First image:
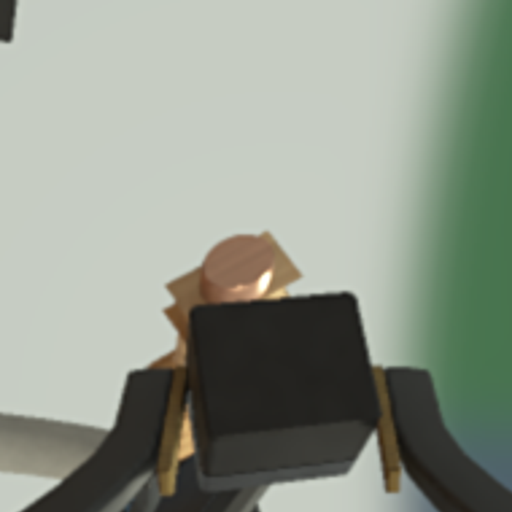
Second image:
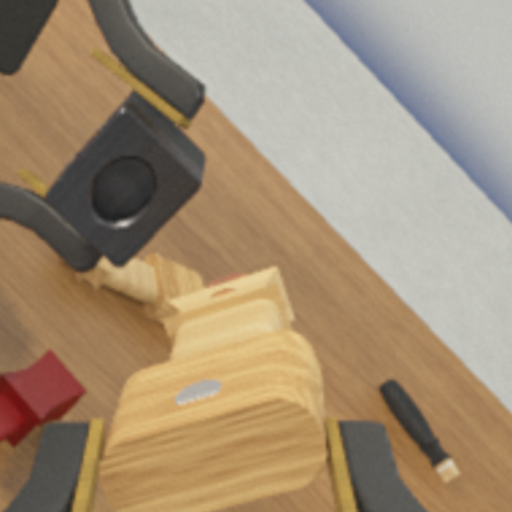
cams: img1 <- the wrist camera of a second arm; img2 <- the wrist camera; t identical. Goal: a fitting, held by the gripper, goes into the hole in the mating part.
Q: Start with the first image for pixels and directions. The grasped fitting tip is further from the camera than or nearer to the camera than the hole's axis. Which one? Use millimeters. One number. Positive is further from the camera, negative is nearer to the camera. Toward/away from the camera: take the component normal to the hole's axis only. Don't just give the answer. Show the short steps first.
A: The first image: leading end at (239, 260), hole at (266, 423)
The second image: leading end at (232, 297), hole at (121, 192)
Let g be the gap along the axis, d the offset away from the first image's camera, and s the offset to the right in the first image
s ≈ -11.3 mm
In the first image it looks -27.7 mm out along the axis: 0.37 g - 0.92 d - 0.08 s = -27.7
In the second image it looks 31.6 mm across the axis (right is positive): 1.0 d - 0.05 s = 31.6
Solving: g = -0.1 mm, d = 31.0 mm
So: 31.0

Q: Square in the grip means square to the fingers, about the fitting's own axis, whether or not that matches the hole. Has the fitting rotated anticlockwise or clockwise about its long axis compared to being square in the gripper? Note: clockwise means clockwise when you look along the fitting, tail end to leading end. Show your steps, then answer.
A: Across its leading end, its midline runs from (223, 239) to (255, 281)
Square in the fingers, that would run from (216, 245) to (261, 276)
So it's rolled about 19° anticlockwise
So: Anticlockwise

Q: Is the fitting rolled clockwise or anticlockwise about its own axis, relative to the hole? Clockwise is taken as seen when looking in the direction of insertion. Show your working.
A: Across its leading end, its midline runs from (223, 239) to (255, 281)
Matched to the hole, that would run from (235, 236) to (243, 285)
So it's rolled about 26° clockwise
So: Clockwise

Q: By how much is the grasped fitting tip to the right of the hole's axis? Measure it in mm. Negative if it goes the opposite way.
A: -11.3
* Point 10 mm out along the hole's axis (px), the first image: (260, 442)
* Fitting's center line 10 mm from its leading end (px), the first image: (233, 286)
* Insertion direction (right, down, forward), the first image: [0.12, -0.37, -0.92]
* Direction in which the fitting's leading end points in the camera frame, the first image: [0.15, -0.38, -0.91]
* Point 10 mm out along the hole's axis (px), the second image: (116, 204)
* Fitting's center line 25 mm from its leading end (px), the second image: (226, 342)
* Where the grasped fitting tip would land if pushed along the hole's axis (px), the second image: (232, 297)
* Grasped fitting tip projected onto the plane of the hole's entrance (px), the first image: (239, 259)

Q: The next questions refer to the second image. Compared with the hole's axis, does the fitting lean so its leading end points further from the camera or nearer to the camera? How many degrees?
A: 1° nearer

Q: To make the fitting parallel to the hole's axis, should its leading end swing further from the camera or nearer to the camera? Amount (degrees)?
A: 1° further
